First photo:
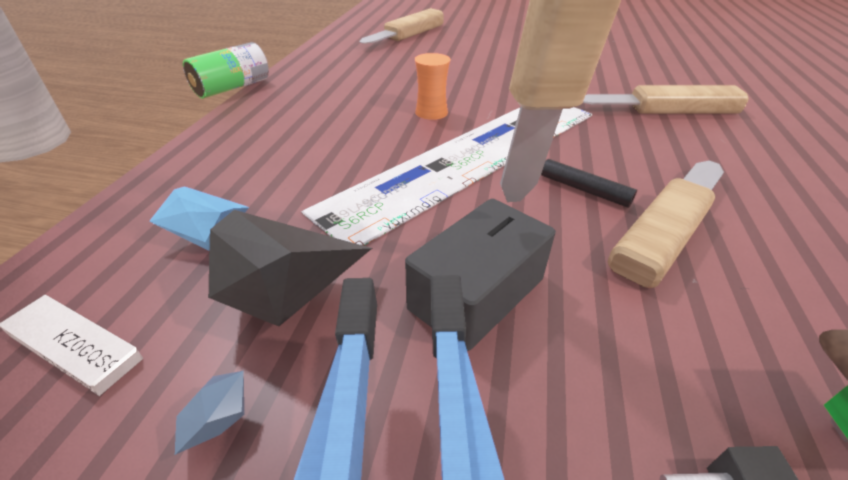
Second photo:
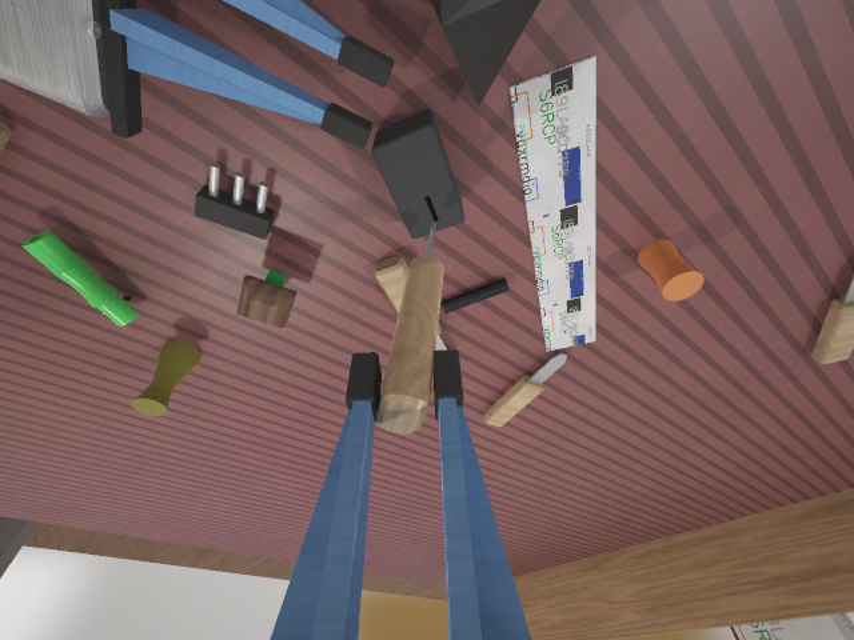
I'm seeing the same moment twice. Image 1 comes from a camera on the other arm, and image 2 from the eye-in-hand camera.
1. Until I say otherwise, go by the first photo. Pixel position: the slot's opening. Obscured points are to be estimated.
(500,226)
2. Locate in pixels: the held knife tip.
(513,201)
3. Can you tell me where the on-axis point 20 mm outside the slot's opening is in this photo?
(508,180)
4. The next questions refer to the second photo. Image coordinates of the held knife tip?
(432,226)
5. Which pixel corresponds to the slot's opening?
(431,209)
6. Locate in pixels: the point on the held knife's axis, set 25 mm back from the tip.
(427,255)
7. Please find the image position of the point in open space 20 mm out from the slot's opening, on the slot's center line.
(433,229)
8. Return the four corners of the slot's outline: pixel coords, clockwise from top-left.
(424,197), (429,195), (438,220), (434,221)
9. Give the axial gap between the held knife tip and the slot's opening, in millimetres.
9.9
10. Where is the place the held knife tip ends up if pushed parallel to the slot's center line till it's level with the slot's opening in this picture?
(432,216)
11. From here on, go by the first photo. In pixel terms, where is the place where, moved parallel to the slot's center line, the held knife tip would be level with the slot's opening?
(509,223)
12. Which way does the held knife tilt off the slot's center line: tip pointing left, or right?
left
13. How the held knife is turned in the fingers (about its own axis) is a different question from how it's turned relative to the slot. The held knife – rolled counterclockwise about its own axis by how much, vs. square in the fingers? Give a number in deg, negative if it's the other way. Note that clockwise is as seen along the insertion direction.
-16
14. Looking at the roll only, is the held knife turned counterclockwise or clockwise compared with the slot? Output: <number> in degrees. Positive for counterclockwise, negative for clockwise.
-36
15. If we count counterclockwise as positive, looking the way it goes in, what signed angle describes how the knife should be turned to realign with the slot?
36°
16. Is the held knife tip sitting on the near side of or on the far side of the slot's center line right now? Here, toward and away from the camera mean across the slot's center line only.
far side
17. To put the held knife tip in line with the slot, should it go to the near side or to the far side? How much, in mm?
2.8 mm to the near side
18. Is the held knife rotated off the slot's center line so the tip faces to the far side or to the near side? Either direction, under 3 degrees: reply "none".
far side
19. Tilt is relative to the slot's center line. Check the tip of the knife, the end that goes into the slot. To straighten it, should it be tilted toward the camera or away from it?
Toward the camera
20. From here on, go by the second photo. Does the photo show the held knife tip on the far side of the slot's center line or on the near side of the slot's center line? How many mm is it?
4.0 mm to the far side
